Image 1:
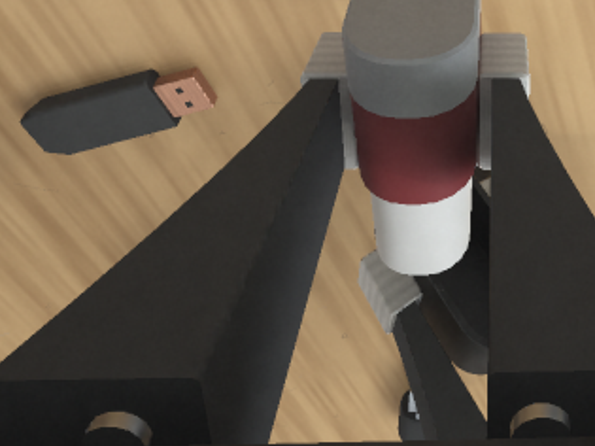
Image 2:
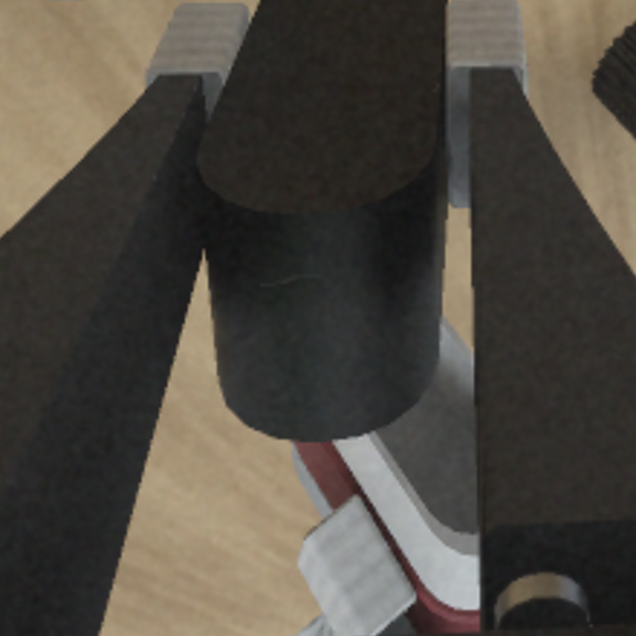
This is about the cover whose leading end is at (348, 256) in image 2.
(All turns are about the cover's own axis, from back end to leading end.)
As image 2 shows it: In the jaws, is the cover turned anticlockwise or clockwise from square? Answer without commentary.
clockwise
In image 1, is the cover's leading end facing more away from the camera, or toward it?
toward
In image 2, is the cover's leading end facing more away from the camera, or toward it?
away
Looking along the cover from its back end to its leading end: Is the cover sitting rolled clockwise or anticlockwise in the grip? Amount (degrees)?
2° clockwise
